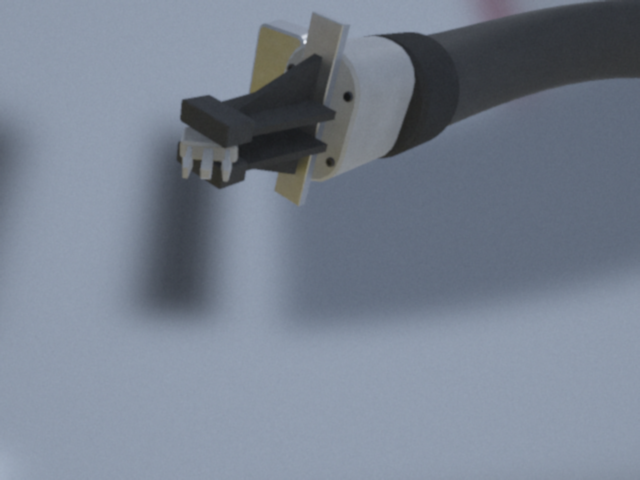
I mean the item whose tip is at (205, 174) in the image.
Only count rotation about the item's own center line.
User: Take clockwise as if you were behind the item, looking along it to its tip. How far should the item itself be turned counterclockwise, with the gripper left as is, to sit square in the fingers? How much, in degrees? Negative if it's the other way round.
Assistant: 5

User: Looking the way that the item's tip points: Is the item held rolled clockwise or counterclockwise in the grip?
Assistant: Clockwise

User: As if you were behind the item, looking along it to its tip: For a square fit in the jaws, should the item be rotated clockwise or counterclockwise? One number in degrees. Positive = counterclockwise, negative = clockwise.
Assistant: 5
